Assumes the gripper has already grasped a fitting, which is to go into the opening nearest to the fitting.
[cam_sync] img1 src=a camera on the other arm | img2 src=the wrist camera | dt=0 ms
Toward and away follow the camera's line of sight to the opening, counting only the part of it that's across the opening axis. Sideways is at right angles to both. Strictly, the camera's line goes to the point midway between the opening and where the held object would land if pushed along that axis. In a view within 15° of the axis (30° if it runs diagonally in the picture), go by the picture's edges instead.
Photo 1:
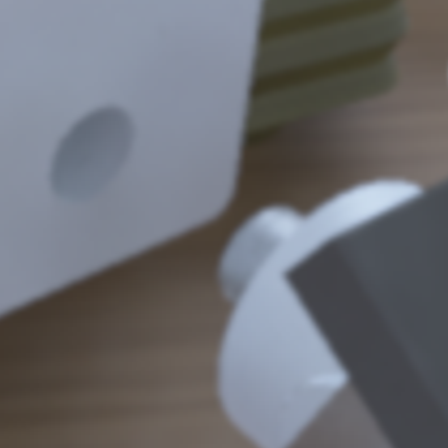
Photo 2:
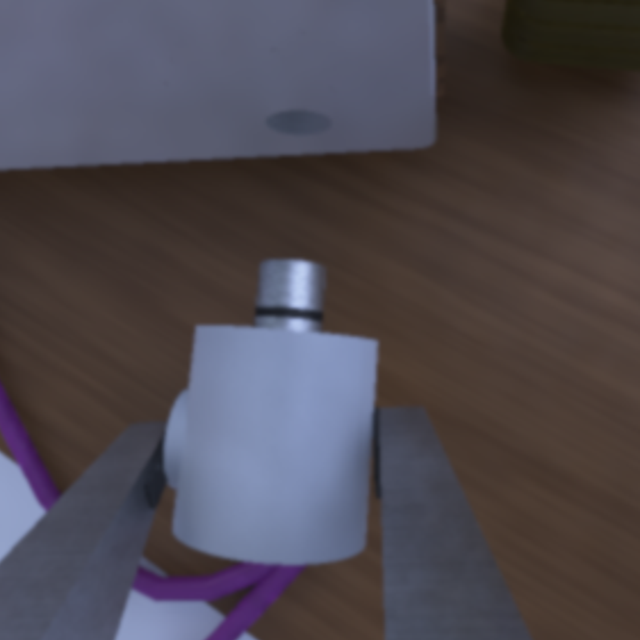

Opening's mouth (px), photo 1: (92, 154)
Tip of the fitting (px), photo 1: (260, 254)
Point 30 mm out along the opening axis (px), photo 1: (291, 304)
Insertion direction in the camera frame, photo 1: [-0.59, -0.49, 0.64]
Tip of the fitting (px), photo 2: (293, 265)
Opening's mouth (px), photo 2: (299, 123)
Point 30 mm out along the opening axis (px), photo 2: (295, 298)
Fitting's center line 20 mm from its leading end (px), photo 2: (282, 393)
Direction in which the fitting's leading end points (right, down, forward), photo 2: [0.08, -0.98, 0.19]
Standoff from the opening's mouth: 25 mm
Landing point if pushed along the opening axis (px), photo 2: (296, 117)
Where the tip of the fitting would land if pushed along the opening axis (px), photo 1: (95, 132)
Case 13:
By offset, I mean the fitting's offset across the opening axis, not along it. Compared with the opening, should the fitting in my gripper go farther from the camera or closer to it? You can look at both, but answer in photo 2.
It should go farther from the camera.
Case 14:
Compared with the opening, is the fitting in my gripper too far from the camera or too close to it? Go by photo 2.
It's too close to the camera.
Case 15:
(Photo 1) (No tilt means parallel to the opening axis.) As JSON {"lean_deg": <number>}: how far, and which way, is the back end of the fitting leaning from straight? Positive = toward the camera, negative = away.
{"lean_deg": 4}
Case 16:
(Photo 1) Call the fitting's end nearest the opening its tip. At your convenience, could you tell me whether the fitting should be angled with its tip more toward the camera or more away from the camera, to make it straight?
Toward
